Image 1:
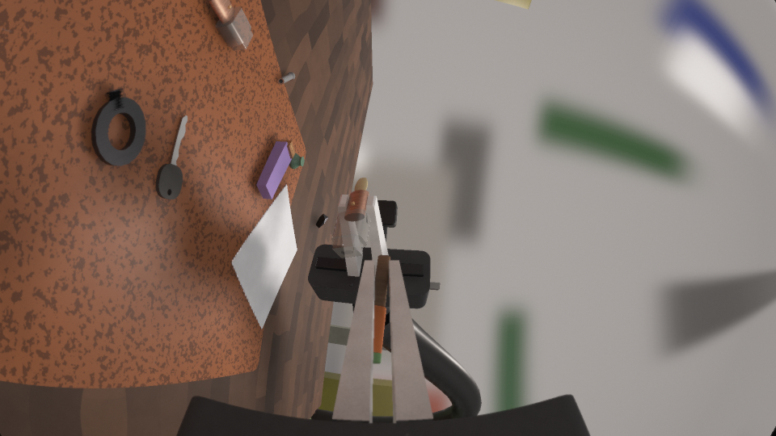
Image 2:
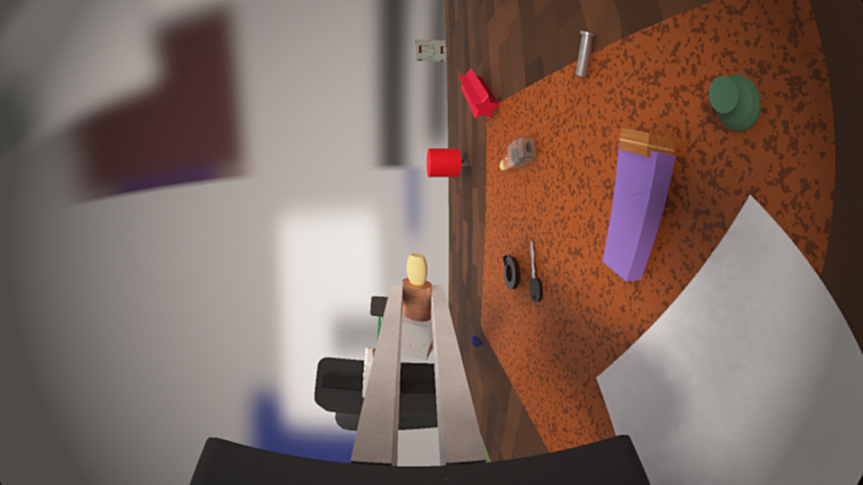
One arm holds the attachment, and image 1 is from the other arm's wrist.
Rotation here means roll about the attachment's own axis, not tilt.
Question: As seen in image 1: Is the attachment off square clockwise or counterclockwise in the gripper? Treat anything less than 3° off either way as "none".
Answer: counterclockwise
